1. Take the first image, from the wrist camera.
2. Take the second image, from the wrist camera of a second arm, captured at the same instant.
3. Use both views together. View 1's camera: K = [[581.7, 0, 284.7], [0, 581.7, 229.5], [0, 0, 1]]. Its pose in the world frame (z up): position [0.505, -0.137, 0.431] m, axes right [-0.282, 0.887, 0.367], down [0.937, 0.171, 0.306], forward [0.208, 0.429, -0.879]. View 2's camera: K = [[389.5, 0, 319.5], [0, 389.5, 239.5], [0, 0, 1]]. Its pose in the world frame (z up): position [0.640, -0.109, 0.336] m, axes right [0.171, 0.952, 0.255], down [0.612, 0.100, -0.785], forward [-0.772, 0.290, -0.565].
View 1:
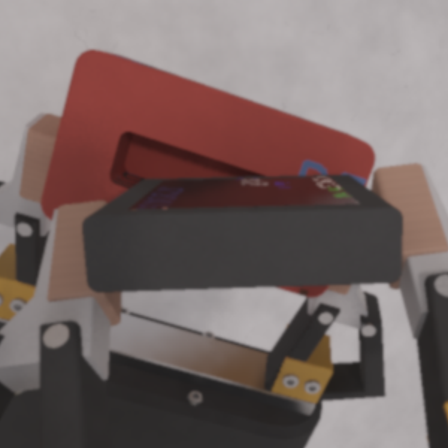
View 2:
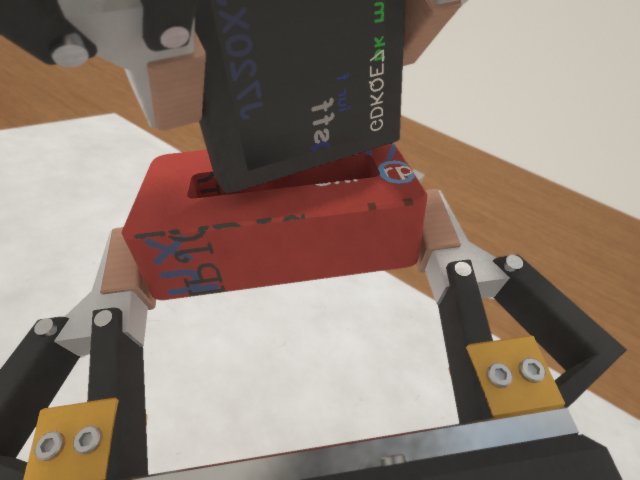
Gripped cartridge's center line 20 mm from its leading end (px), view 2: [303, 88]
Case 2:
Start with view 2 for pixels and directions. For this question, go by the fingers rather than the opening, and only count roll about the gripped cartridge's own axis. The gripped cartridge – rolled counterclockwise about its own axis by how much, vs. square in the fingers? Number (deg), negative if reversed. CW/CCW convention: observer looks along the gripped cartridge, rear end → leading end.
-5
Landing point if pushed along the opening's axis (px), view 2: [311, 172]
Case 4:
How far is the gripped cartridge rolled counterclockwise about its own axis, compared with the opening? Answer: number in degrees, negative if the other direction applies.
+20
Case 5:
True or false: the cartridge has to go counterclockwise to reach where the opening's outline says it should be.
False.
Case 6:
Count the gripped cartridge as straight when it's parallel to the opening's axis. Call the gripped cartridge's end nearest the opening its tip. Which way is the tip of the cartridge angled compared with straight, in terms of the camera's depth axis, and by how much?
Toward the camera, 2°
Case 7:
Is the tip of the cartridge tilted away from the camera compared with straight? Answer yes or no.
no
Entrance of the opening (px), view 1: [218, 188]
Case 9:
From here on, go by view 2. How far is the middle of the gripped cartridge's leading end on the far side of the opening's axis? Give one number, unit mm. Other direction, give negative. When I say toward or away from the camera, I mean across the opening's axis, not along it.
+0.1
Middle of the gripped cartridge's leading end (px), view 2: [310, 156]
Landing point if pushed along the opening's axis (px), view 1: [247, 199]
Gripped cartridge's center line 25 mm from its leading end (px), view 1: [247, 220]
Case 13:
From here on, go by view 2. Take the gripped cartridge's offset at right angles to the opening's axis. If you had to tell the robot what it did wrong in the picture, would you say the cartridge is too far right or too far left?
I'd say it's too far right.
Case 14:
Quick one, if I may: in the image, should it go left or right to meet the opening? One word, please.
left
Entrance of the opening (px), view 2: [284, 175]
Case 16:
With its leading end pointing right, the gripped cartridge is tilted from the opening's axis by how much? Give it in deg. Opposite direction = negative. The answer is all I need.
+1
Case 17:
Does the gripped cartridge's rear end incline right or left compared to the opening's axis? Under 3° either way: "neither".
neither
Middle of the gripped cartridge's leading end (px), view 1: [248, 202]
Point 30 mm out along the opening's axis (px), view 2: [270, 73]
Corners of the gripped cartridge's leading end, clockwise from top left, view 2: [212, 174], [377, 126], [402, 140], [226, 195]
